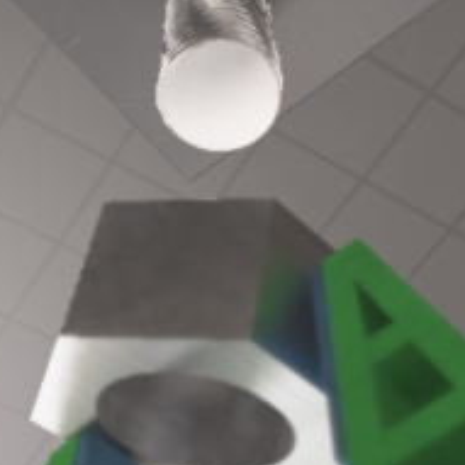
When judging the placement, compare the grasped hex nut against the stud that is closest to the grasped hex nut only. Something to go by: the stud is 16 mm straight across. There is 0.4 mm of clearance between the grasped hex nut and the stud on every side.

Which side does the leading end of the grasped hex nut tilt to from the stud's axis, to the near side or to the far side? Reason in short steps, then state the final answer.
Leading end at [222, 288]
10 mm back along its center line: [202, 386]
If it were straight, that would be at [224, 361]
The difference has a component of 30.5 px to the far side
At about 9.4 px/mm, that's 30.5 / 9.4 = 3.2 mm
Its rear end leans asin(3.2 / 10) = 19° that way, so its leading end points to the near side
So: near side
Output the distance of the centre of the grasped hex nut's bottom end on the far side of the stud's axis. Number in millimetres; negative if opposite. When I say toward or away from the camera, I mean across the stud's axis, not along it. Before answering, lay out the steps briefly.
Leading end at [222, 288], stud at [220, 98]
Gap along the axis ≈ 35.3 mm
Pushed straight on, it lands at [219, 119]
Its miss has a component of 21.1 px to the far side
Scale that way ≈ 7.24 px/mm
Offset = 21.1 / 7.24 = 2.9 mm
So: 2.9
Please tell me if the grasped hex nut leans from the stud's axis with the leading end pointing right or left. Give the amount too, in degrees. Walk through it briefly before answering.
Leading end at [222, 288]
10 mm back along its center line: [202, 386]
If it were straight, that would be at [224, 361]
The difference has a component of 22.2 px left
At about 12.01 px/mm, that's 22.2 / 12.01 = 1.8 mm
Its rear end leans asin(1.8 / 10) = 10° that way, so its leading end points right
So: right, 10 degrees
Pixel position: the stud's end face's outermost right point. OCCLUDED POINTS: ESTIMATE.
[278, 97]
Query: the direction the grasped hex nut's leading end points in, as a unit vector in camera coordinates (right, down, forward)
[0.16, -0.70, 0.70]
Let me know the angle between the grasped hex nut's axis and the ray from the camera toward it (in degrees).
56 degrees
